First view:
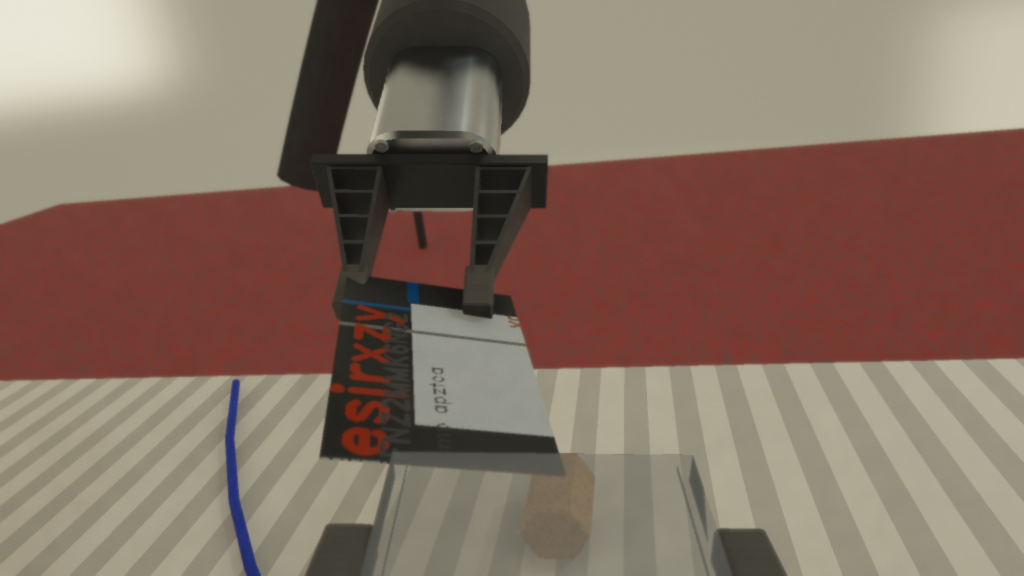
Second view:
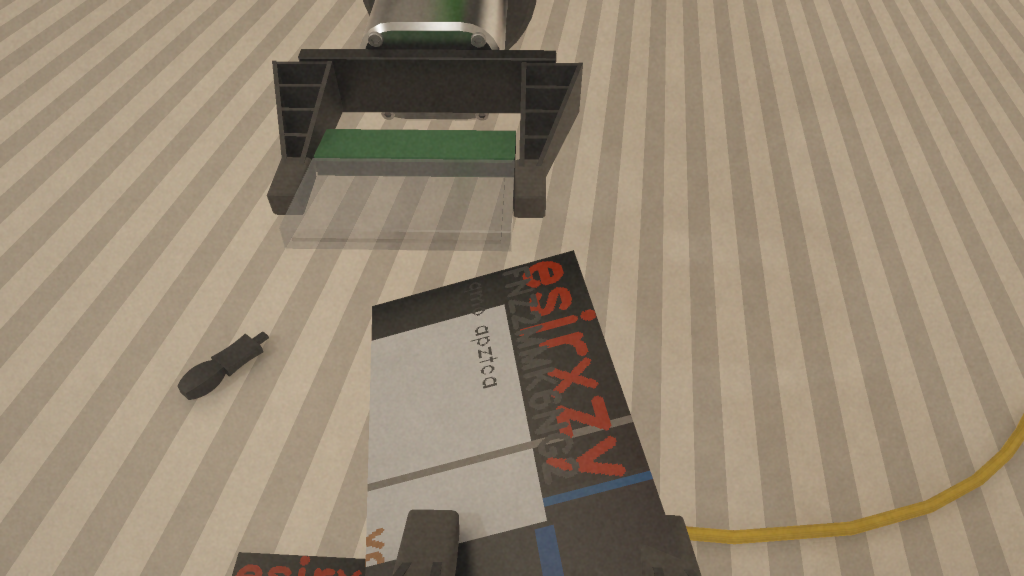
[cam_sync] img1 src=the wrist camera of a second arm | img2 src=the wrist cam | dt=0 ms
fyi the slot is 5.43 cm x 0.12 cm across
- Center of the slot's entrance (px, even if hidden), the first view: x=541, y=464
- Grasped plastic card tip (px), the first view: x=447, y=467
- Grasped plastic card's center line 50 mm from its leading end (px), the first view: x=436, y=344
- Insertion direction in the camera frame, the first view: [-0.02, 0.46, -0.89]
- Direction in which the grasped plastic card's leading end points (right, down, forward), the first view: [0.15, 0.47, -0.87]
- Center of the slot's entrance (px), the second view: x=395, y=240
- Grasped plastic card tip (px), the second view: x=472, y=279
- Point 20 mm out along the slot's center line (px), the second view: x=382, y=292
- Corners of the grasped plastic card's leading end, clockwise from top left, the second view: x=377, y=304, x=568, y=251, x=569, y=253, x=378, y=306
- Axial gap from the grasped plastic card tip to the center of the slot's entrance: 6.7 mm
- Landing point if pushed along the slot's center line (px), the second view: x=474, y=262
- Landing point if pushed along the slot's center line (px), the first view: x=444, y=489

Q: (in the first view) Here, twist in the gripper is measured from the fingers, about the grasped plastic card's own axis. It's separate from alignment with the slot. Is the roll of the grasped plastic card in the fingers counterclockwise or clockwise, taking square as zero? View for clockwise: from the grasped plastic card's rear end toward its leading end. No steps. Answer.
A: Counterclockwise

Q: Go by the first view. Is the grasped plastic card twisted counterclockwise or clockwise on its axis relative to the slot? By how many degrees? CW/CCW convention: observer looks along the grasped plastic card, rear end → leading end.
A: Counterclockwise, 13°

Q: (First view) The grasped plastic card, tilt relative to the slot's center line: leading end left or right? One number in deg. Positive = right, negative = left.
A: +10

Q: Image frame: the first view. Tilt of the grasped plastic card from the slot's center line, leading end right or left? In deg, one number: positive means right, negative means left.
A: +10

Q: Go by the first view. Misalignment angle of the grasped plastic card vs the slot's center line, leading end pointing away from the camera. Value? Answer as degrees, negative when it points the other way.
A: 0

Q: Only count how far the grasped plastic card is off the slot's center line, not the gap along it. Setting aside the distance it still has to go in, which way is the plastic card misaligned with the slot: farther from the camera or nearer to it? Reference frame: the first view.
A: Farther

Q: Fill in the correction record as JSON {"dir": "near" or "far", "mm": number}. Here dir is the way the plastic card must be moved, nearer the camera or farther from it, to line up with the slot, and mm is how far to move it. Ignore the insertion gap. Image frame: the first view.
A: {"dir": "near", "mm": 8.2}
